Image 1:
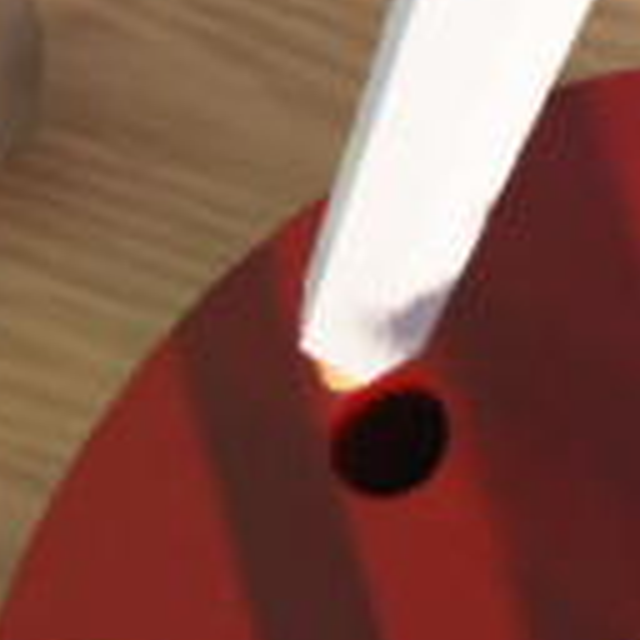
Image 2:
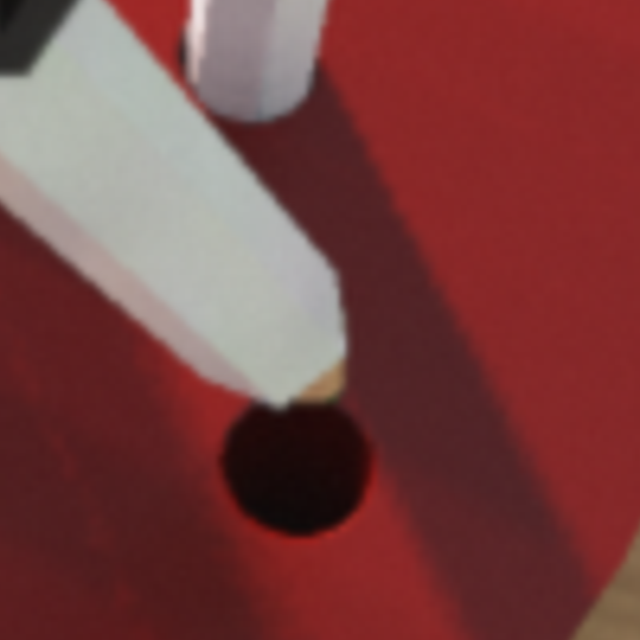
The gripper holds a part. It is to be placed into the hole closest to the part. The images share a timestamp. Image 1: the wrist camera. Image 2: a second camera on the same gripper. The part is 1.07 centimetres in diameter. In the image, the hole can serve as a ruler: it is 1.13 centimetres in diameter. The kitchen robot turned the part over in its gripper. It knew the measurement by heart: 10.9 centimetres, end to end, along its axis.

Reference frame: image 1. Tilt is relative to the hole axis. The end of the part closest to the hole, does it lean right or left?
It leans left.
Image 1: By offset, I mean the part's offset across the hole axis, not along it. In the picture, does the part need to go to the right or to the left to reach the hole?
It needs to go to the right.
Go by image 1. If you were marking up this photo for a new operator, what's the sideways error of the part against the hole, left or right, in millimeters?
Left, 1 mm
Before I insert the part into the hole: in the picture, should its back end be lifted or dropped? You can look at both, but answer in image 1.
Dropped
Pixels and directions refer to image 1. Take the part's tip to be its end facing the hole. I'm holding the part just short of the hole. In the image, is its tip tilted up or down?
Down
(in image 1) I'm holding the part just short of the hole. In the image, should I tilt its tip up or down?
Up
